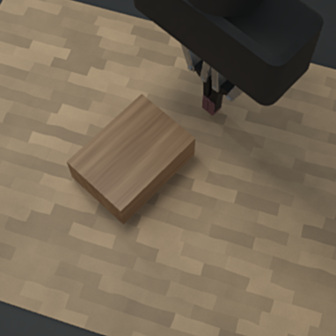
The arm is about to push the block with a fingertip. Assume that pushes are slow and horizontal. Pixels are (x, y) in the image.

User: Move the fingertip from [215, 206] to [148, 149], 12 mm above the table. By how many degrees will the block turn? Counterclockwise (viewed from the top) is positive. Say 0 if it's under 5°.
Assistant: 24
